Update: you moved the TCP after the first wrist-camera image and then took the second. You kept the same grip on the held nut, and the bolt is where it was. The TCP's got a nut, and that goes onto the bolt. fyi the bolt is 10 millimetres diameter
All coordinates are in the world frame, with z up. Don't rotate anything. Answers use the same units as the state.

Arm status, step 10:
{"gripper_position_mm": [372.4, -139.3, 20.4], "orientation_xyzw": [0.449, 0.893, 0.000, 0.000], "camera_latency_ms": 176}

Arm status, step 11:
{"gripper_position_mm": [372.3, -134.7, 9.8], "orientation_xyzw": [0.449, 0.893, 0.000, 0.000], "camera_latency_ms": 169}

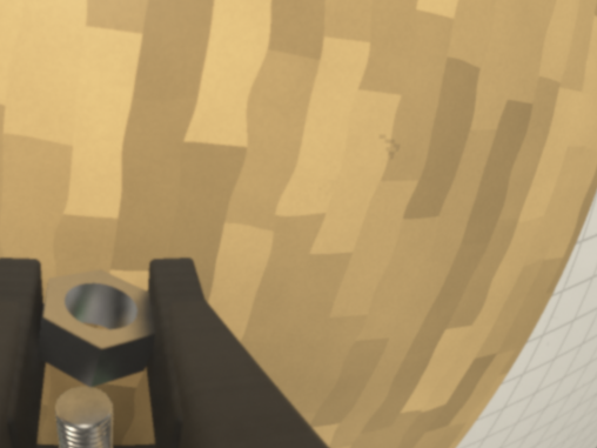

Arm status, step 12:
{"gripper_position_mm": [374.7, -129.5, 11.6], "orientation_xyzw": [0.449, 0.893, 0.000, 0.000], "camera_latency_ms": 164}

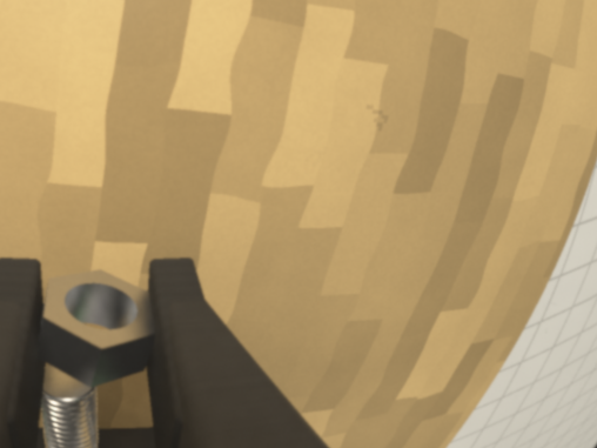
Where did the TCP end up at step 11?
[372.3, -134.7, 9.8]

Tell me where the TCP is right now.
[374.7, -129.5, 11.6]
